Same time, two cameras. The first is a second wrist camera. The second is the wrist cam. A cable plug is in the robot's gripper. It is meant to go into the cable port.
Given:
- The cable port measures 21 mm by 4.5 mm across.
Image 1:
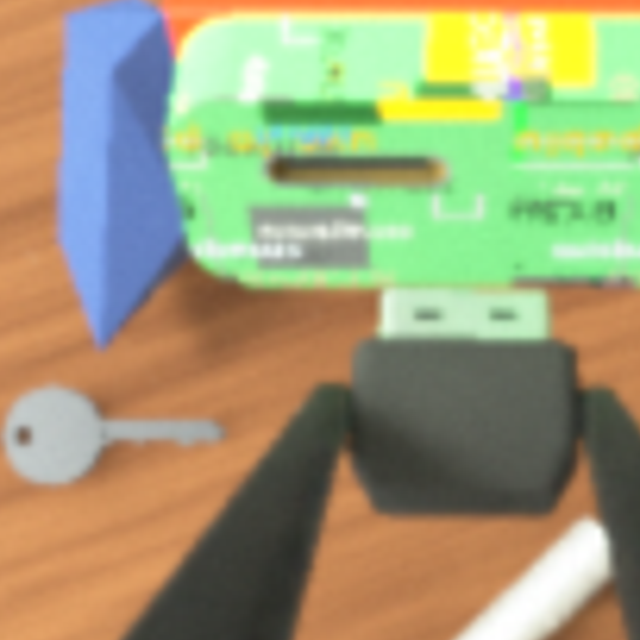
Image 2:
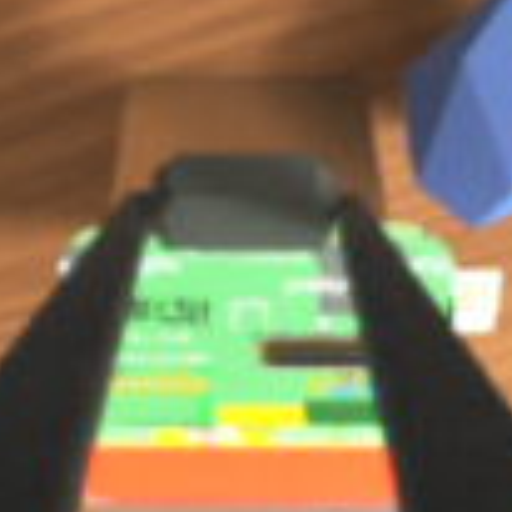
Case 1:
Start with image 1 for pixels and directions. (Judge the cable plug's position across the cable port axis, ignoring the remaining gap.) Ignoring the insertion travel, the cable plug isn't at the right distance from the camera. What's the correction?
Bring it closer to the camera.

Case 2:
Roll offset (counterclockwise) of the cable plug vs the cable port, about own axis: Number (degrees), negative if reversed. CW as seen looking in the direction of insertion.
-1

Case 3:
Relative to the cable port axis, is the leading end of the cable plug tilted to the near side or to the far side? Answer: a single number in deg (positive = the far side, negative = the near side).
0

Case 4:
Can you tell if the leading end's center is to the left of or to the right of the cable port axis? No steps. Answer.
Right

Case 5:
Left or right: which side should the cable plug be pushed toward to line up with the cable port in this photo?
left
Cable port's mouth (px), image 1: [355, 170]
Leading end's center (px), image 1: [466, 299]
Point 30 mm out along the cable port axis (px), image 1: [340, 376]
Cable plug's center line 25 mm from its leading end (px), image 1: [463, 471]
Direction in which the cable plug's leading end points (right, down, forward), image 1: [0.01, -0.80, 0.60]
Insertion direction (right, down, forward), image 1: [0.01, -0.80, 0.60]
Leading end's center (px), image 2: [243, 248]
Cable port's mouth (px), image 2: [324, 352]
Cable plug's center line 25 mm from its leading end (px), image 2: [244, 186]
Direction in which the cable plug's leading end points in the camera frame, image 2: [-0.01, 0.42, 0.91]
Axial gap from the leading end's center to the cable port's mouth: 8 mm
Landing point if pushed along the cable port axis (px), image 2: [243, 263]
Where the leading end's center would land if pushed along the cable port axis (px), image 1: [467, 252]
